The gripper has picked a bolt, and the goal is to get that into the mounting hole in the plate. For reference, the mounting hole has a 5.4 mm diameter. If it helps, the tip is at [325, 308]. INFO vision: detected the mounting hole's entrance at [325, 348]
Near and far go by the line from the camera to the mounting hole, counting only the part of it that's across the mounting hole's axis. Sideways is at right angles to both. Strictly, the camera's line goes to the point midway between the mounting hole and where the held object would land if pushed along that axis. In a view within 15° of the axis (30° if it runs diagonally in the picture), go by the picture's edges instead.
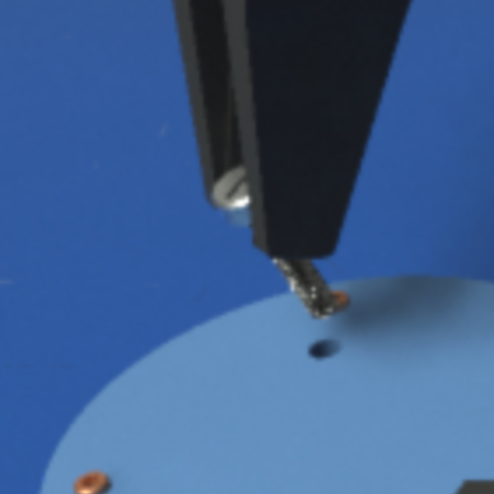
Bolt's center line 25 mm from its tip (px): [242, 187]
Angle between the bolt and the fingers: 36.0 degrees
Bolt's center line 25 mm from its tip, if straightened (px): [281, 165]
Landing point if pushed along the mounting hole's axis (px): [332, 333]
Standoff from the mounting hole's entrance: 0.47 cm

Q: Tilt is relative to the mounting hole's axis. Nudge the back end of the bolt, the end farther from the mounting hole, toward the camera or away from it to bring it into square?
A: Away from it

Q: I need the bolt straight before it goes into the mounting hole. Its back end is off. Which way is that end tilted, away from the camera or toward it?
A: Toward the camera.

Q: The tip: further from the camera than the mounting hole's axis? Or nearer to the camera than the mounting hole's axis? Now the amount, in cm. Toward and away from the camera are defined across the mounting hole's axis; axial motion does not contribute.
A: Further, 0.38 cm

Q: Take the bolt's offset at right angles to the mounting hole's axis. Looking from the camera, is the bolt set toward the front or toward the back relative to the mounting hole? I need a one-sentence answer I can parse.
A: It is set toward the back.

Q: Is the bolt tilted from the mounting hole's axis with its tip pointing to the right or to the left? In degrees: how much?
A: Right, 14.3 degrees

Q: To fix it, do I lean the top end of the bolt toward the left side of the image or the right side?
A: Right side
